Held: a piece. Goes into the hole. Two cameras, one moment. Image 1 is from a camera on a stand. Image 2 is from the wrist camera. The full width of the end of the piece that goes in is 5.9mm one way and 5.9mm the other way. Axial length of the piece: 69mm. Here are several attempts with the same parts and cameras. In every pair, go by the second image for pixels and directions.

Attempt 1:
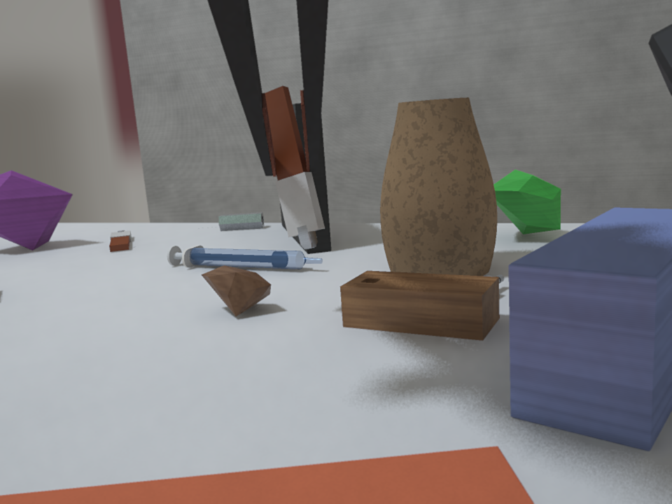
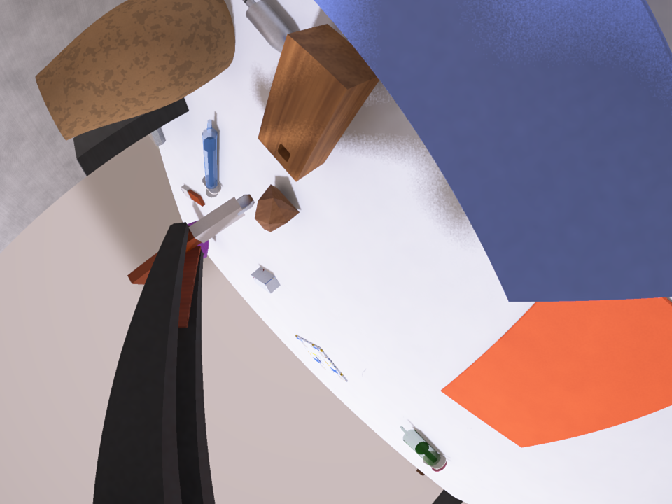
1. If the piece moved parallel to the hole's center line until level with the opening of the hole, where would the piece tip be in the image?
[273, 183]

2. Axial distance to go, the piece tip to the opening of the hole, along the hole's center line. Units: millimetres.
13.0 mm

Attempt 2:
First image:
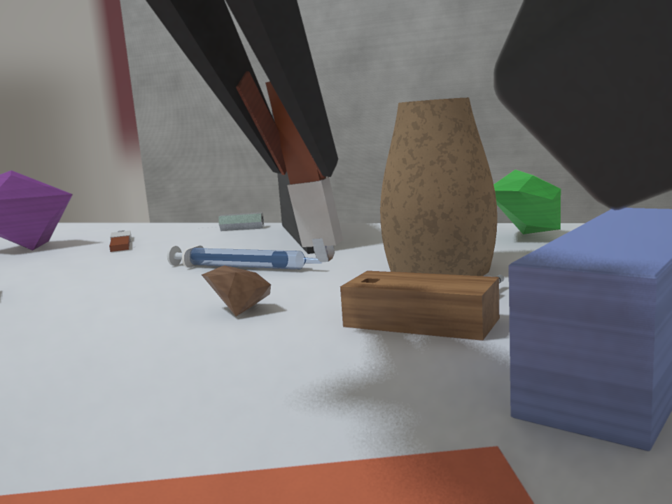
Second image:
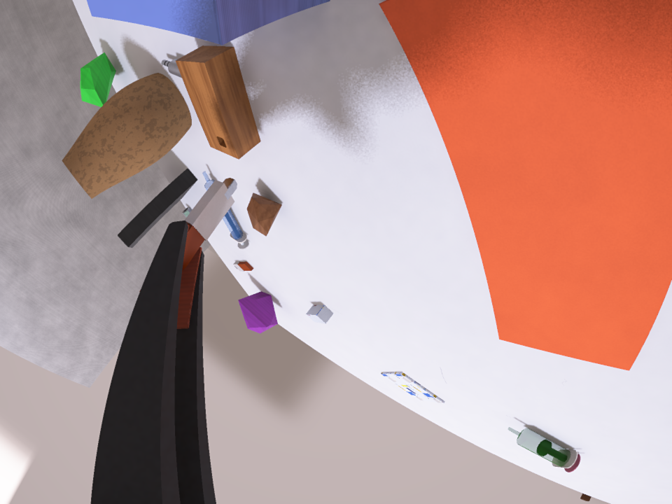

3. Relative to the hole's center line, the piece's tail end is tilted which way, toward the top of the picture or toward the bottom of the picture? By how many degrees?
9° down

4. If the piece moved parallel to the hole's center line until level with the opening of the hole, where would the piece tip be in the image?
[252, 164]

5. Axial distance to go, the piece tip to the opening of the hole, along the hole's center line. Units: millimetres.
13.4 mm

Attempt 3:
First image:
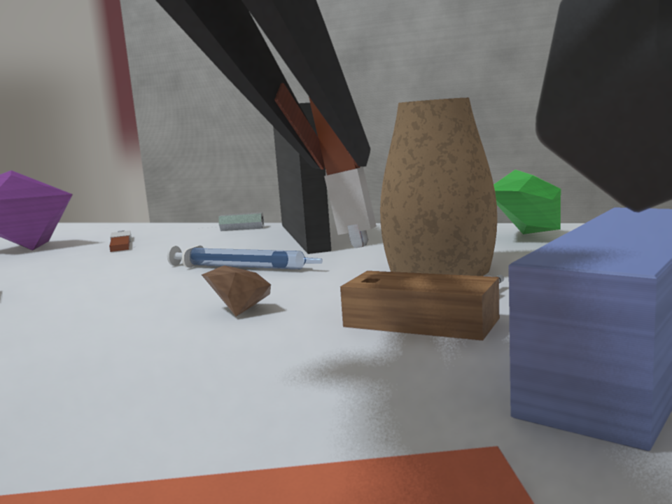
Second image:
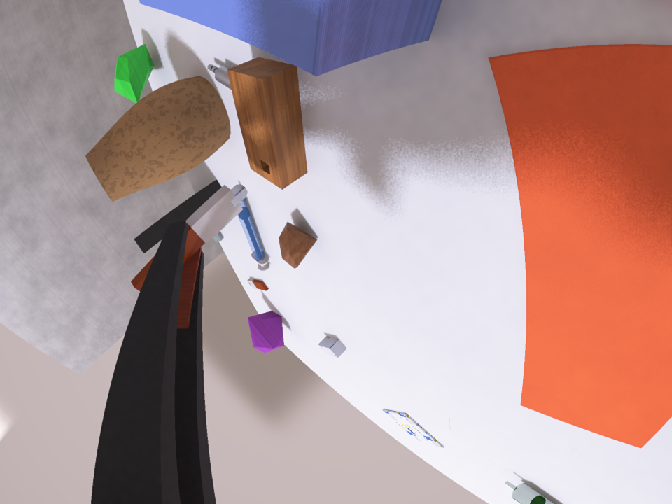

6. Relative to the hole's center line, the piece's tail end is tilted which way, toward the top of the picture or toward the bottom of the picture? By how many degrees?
8° down

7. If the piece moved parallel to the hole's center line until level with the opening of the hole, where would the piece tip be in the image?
[267, 172]

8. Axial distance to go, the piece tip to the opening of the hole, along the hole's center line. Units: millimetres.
14.2 mm
